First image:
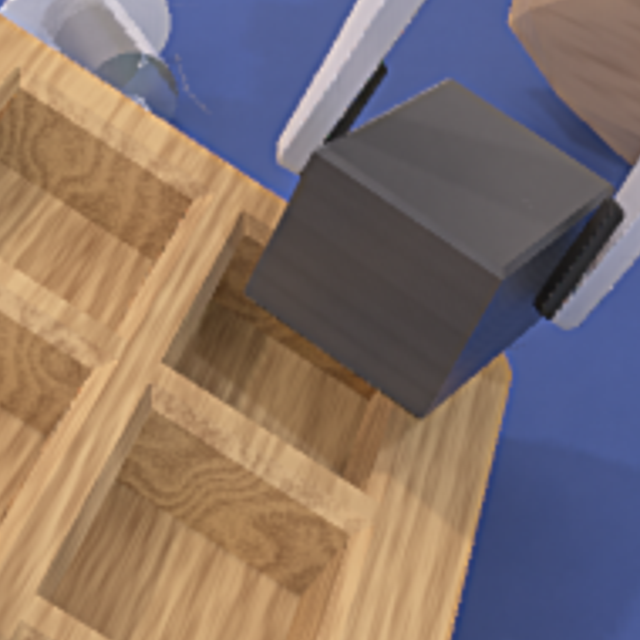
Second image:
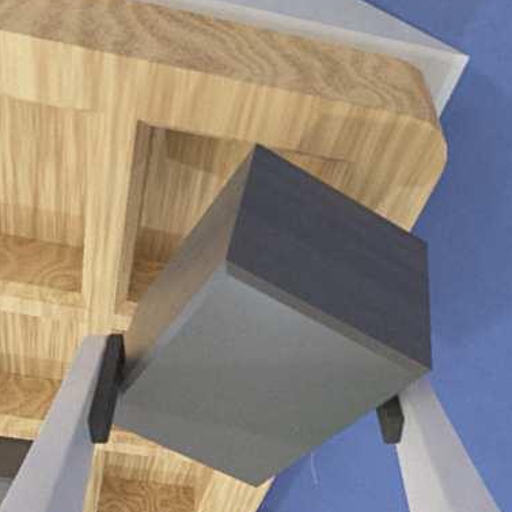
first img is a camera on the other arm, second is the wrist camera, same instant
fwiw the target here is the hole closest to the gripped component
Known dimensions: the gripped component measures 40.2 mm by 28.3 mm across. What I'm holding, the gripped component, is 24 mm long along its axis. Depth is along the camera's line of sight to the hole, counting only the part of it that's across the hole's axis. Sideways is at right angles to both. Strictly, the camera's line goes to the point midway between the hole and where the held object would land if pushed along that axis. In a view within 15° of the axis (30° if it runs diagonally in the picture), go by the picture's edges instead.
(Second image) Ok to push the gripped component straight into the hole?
No. Tilt the gripped component's rear end 8° to the right, pivoting on its leading end. Turn it 17° anticlockwise, as seen from its rear end. Shift the gripped component 8 mm to the left and 4 mm further from the camera. Then push it straight in.
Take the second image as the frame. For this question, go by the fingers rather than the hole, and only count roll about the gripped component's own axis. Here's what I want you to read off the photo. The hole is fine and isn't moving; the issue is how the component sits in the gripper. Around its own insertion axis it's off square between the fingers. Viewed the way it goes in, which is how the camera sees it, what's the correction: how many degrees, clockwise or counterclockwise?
29 degrees counterclockwise
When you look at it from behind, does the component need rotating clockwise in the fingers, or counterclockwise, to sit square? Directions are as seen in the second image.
counterclockwise
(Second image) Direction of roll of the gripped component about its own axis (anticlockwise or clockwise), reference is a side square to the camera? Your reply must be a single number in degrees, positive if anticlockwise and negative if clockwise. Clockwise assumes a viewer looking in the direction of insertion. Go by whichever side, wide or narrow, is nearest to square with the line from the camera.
-24
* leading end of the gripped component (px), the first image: (396, 311)
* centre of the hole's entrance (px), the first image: (307, 347)
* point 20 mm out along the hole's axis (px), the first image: (387, 239)
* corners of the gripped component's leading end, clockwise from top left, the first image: (249, 300), (379, 218), (530, 322), (416, 418)
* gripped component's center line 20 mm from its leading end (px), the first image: (461, 193)
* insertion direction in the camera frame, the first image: [-0.52, 0.70, 0.49]
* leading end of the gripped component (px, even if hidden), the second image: (269, 271)
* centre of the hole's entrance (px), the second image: (219, 247)
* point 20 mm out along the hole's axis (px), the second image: (212, 340)
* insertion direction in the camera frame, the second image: [0.04, -0.72, 0.69]
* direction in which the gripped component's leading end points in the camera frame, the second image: [0.17, -0.70, 0.70]
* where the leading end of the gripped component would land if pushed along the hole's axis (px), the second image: (269, 232)
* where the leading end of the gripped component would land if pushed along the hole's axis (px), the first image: (361, 358)
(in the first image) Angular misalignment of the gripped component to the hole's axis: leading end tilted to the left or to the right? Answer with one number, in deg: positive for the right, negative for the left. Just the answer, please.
8
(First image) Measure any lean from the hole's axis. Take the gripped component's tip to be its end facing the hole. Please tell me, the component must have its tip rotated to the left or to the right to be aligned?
To the left.
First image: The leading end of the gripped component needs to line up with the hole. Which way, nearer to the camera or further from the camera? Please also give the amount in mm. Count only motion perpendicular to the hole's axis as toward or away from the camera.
nearer, 6 mm
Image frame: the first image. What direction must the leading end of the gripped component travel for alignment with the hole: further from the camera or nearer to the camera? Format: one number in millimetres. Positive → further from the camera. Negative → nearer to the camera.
-6
